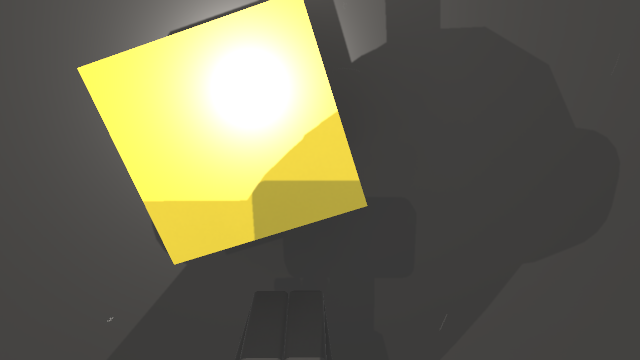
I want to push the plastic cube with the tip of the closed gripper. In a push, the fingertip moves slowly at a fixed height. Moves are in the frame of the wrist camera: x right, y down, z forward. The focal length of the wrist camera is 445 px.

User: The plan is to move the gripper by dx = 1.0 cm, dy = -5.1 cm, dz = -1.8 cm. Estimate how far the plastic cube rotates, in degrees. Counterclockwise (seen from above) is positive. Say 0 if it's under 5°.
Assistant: 37
